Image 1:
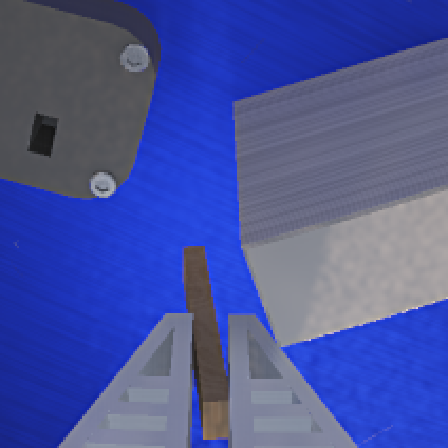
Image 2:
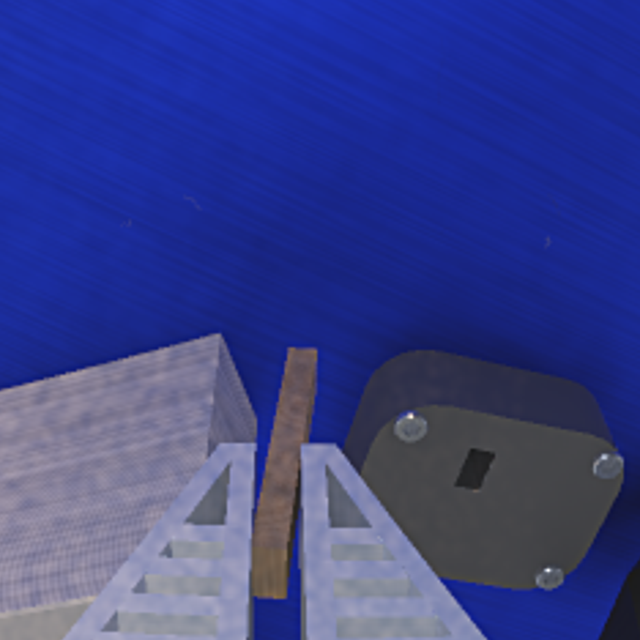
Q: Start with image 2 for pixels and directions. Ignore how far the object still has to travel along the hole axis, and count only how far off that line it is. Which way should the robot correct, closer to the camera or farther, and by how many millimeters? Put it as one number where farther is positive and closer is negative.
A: +31.8 mm

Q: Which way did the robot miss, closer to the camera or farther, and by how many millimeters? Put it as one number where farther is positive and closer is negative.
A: -31.8 mm

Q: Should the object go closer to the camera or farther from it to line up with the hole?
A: Farther

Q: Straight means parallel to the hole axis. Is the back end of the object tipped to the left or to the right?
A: left

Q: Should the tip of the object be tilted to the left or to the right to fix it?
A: The tip should be tilted to the left.

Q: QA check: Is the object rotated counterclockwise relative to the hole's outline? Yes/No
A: Yes

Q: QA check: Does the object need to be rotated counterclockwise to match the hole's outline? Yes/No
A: No

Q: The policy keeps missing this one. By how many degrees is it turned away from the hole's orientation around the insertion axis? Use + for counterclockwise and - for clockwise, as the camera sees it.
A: 14°

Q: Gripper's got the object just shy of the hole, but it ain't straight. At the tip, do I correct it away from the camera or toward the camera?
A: Toward

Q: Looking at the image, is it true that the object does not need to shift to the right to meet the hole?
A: No

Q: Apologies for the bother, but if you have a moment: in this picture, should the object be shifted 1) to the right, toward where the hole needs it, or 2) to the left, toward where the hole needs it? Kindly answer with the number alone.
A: 1
